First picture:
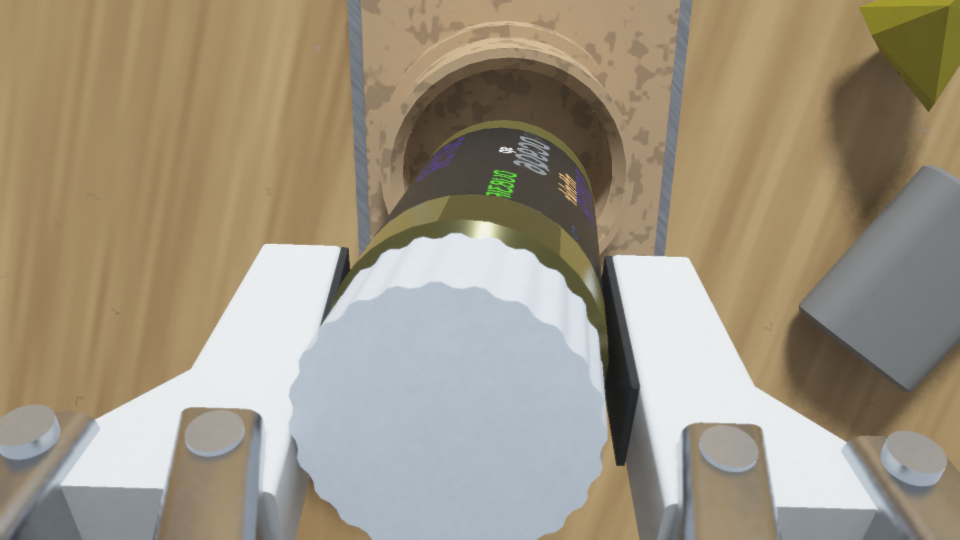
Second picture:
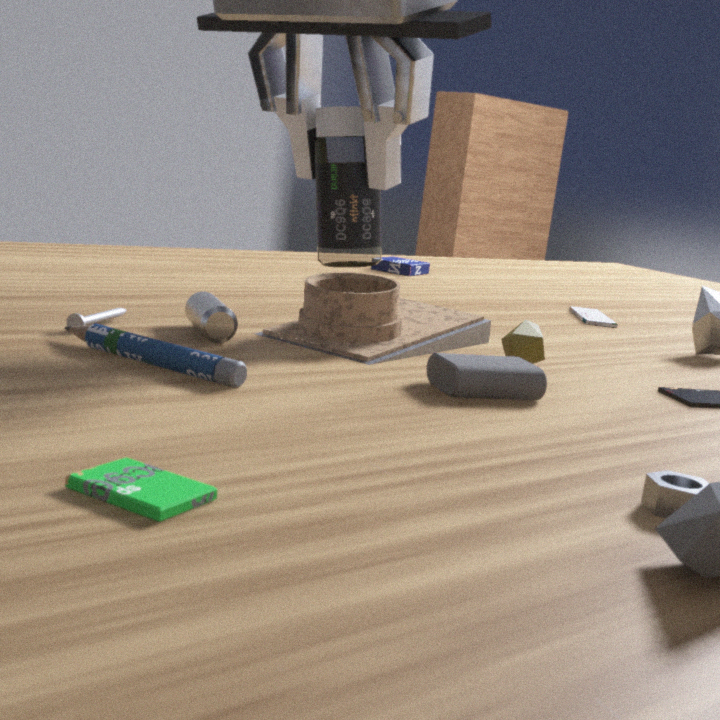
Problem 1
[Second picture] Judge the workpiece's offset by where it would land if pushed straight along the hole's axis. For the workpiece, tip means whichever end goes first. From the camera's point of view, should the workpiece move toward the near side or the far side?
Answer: Toward the far side.

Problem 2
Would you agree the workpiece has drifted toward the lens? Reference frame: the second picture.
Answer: Yes

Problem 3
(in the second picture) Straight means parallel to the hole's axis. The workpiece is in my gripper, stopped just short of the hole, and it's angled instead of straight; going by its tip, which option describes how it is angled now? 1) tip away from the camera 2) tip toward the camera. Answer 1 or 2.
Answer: 2

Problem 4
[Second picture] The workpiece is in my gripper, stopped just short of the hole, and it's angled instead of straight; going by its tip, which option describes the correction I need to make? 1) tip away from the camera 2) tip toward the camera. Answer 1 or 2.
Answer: 1

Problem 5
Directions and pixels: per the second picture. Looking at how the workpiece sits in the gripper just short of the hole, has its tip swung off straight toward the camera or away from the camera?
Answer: Its tip has swung 4.8° toward the camera.

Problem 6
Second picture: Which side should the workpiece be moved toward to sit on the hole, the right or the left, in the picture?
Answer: right

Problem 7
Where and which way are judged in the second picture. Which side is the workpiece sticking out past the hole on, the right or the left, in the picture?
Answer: left

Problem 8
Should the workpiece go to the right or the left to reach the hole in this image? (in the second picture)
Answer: The right

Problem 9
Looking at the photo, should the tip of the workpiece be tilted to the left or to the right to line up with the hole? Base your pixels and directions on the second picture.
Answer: To the left.

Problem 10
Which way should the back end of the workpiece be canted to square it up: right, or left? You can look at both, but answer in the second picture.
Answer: It should be canted right.

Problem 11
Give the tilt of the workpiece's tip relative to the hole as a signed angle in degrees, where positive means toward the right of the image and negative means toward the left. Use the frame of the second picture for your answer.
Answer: +3.8°
